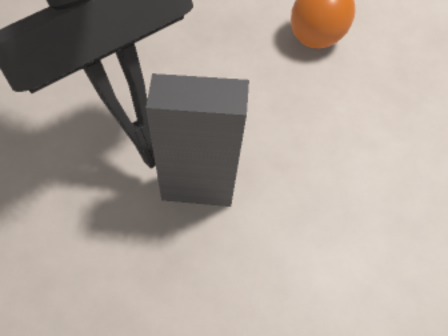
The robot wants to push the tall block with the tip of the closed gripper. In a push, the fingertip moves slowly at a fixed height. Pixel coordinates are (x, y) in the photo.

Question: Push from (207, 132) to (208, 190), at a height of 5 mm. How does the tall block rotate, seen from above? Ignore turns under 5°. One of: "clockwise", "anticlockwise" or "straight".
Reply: clockwise

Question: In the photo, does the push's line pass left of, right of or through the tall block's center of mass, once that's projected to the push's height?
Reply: Right of it

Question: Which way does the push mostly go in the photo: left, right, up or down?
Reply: down
